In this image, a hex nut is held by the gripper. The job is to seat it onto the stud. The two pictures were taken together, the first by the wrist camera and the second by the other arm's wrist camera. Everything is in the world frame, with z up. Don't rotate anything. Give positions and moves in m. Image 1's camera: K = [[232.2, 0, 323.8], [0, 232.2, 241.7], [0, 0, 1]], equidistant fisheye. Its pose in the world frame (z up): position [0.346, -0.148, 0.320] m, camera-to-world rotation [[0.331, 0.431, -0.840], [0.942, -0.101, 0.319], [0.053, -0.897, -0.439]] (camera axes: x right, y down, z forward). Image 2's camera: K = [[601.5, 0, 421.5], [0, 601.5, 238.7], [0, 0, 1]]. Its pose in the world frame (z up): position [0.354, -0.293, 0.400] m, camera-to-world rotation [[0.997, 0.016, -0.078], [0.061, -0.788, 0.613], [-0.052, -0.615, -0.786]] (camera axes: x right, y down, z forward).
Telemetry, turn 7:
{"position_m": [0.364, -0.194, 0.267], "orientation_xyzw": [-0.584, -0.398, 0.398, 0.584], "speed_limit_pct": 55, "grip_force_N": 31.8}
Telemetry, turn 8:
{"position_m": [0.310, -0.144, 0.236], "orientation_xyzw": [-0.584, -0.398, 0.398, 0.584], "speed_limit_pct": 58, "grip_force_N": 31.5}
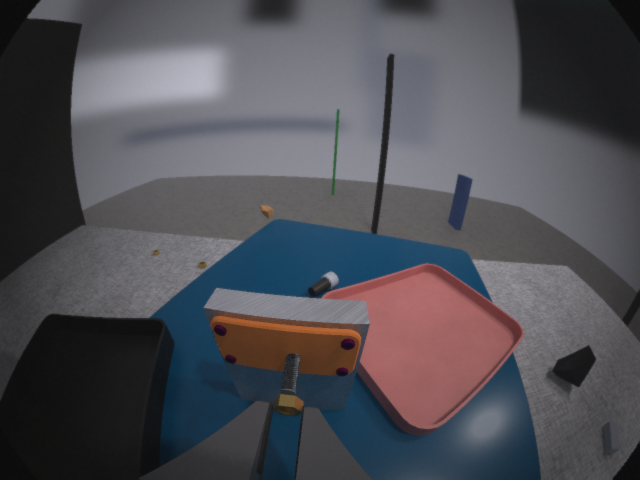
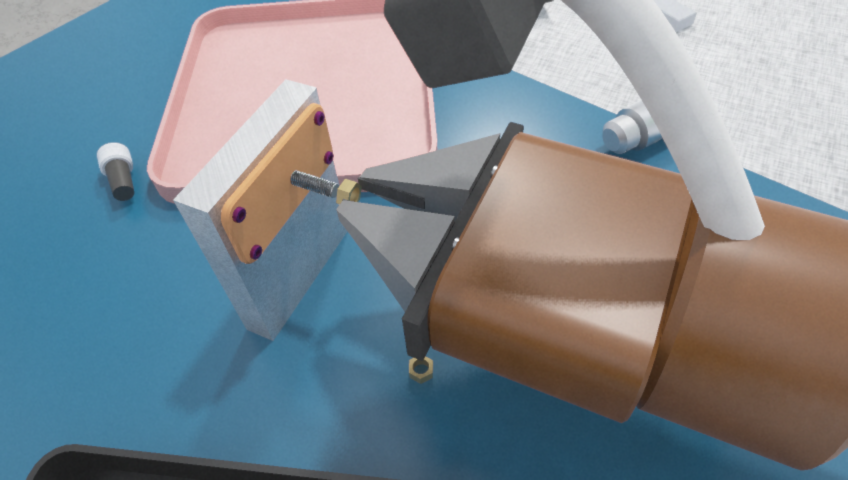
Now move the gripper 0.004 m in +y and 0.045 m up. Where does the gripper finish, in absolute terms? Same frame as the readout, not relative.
[0.310, -0.140, 0.281]
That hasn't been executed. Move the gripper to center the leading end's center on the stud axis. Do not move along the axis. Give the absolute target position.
[0.310, -0.145, 0.237]
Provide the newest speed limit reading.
58%
